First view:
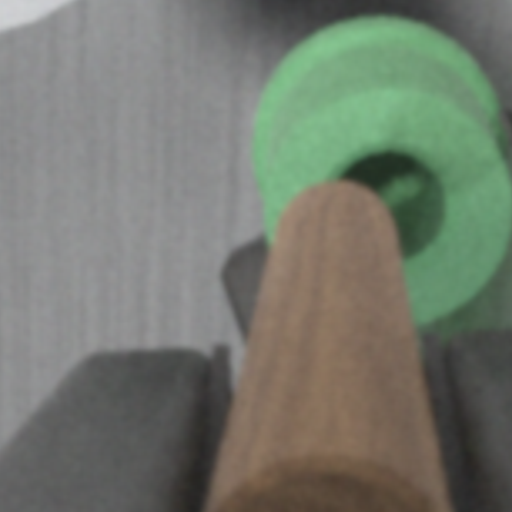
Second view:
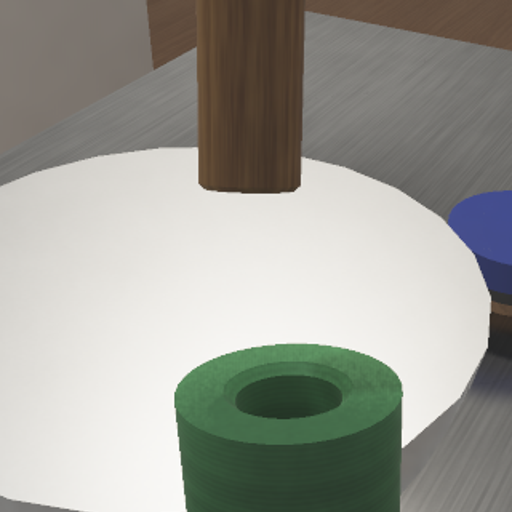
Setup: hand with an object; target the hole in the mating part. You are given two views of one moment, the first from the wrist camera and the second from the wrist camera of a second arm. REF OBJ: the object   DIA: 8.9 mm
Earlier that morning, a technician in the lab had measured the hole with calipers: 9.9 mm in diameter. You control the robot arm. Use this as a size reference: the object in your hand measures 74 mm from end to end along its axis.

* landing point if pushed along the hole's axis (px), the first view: [332, 175]
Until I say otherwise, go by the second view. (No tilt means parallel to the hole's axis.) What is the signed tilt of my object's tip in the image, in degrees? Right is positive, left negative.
-4°
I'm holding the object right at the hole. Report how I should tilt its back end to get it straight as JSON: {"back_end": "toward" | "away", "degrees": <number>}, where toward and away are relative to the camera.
{"back_end": "toward", "degrees": 9}
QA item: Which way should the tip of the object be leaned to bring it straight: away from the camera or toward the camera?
The tip should be leaned 9° away from the camera.
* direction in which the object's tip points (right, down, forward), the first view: [-0.01, -0.04, 1.00]
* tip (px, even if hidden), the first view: [335, 239]
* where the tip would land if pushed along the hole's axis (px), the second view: [260, 366]
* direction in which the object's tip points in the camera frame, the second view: [-0.03, 0.95, 0.31]
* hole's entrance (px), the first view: [388, 210]
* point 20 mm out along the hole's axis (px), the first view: [401, 292]
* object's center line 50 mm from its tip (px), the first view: [331, 410]
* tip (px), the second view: [249, 189]
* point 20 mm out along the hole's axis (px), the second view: [279, 165]
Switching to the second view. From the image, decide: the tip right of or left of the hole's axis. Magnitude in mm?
left, 2.6 mm
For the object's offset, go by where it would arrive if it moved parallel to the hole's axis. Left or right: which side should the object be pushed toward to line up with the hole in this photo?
right
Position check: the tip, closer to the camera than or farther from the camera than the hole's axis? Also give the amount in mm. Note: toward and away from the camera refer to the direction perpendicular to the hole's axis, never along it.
farther, 5.0 mm
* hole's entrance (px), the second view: [288, 388]
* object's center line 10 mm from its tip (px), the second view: [250, 67]
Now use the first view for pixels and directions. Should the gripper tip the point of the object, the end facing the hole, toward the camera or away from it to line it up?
Toward the camera
